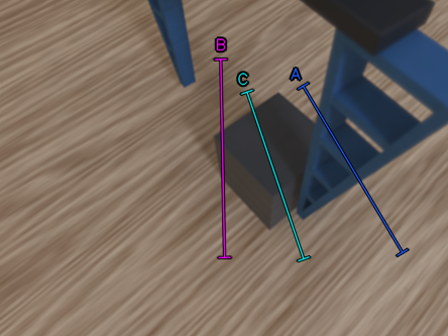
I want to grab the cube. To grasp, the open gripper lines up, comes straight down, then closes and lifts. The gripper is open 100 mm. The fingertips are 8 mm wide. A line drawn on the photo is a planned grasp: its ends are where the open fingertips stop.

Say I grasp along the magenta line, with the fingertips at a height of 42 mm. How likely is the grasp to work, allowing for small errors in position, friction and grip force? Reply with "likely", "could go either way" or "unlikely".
unlikely
